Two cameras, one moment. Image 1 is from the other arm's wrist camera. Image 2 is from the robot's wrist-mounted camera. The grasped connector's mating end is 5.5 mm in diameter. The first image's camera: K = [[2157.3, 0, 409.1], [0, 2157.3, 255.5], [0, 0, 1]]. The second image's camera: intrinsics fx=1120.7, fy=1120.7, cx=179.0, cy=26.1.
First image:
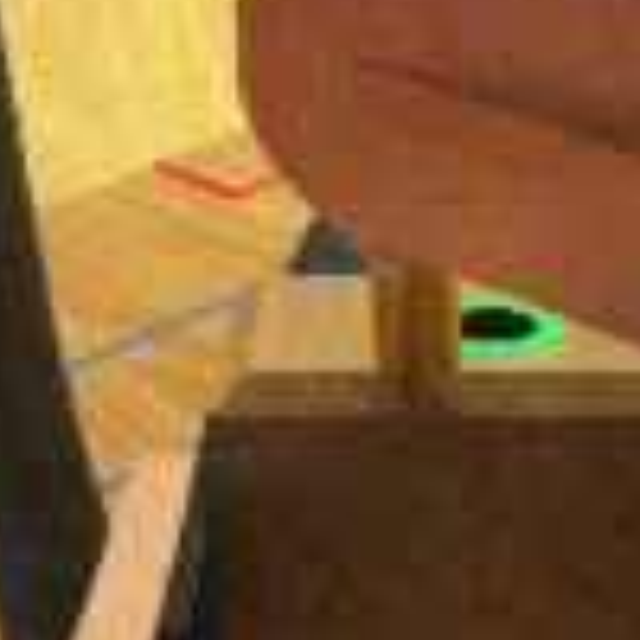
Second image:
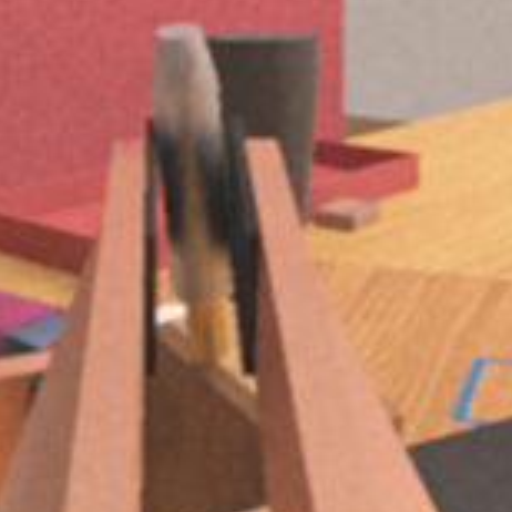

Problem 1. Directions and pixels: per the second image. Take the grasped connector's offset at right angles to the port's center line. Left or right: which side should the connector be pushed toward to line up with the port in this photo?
right

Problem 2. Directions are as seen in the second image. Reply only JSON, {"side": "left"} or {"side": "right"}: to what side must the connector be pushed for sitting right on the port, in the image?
{"side": "right"}

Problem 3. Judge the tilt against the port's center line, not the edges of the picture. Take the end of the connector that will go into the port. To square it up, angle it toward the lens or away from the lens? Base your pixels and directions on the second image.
Toward the lens

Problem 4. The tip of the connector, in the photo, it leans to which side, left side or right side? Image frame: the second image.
right

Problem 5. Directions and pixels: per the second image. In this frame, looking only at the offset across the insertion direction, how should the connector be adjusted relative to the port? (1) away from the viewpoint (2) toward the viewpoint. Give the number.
1
